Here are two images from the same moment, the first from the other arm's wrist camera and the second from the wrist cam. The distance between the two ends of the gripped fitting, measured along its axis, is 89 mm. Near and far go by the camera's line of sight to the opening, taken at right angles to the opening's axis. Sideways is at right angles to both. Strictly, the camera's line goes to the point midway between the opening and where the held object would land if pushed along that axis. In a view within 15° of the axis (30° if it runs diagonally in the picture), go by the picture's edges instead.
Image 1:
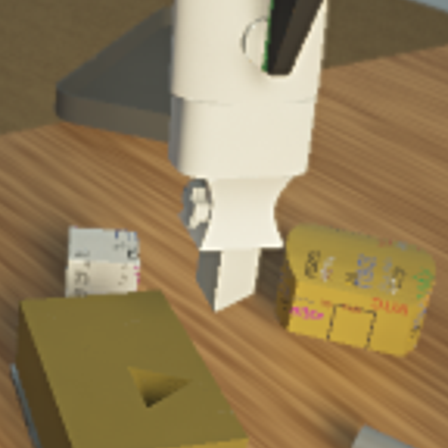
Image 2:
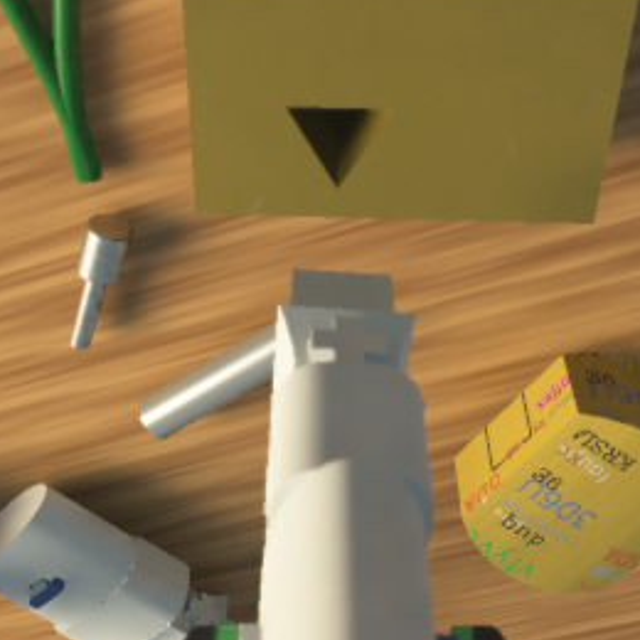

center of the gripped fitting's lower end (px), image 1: (220, 295)
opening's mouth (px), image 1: (156, 384)
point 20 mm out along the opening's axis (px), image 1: (164, 324)
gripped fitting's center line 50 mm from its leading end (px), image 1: (242, 120)
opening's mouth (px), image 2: (339, 136)
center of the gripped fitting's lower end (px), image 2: (339, 293)
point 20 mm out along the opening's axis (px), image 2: (338, 193)
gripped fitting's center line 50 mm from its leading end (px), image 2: (342, 523)
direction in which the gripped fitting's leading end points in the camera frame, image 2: [-0.01, -0.56, 0.83]
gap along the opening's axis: 27.0 mm
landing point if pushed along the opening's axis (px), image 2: (340, 208)
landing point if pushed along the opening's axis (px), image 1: (206, 378)
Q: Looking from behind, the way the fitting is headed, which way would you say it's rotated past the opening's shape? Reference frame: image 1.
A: Clockwise.
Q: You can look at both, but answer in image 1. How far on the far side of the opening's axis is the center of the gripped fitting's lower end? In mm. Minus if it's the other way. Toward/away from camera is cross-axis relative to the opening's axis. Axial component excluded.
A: 7.1
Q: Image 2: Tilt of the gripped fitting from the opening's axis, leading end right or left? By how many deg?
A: left, 1°
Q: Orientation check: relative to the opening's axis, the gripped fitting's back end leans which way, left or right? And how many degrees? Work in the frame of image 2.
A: right, 1°
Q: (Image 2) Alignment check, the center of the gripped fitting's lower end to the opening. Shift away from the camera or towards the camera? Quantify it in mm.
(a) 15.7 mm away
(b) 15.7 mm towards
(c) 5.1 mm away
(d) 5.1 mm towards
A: b
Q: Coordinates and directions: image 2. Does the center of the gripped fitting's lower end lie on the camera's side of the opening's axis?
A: no
